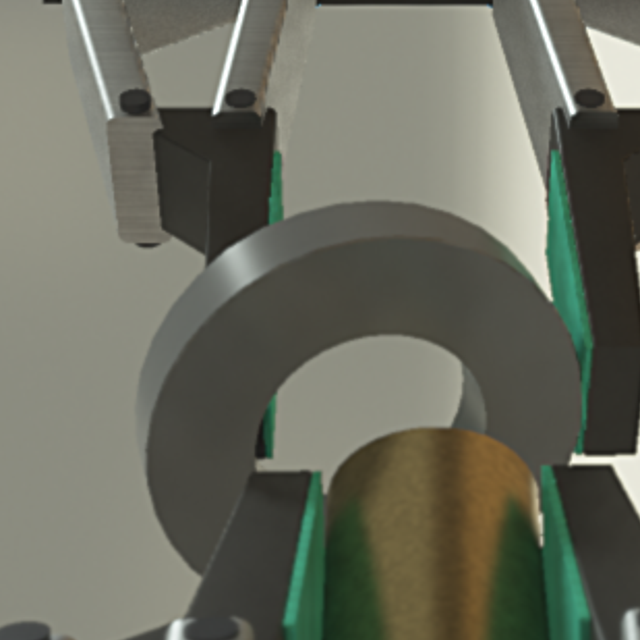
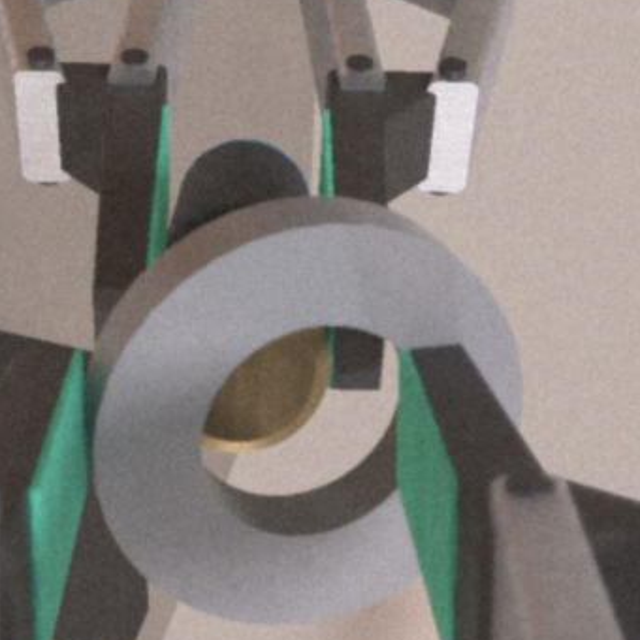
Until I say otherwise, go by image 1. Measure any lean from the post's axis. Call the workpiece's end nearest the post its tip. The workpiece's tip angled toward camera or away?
toward
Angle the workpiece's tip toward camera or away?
away
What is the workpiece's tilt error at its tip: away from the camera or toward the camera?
The tip is off by 12° toward the camera.
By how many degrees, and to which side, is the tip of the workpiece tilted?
15° to the right
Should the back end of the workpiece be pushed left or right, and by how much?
Right, 15°
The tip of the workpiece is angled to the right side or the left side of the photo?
It is angled to the right side.
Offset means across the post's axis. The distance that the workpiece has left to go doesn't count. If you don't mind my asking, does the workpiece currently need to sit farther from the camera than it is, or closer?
closer
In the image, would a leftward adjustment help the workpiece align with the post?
No
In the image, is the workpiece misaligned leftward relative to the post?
Yes
